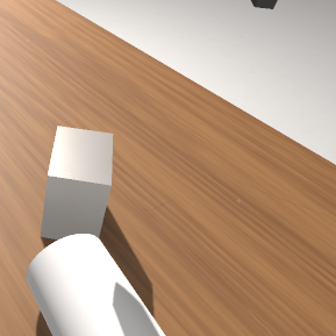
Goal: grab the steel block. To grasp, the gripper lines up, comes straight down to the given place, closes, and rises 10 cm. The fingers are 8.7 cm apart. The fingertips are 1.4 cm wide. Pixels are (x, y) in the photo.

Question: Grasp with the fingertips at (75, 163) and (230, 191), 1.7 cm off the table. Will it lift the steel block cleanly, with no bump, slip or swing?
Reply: No.
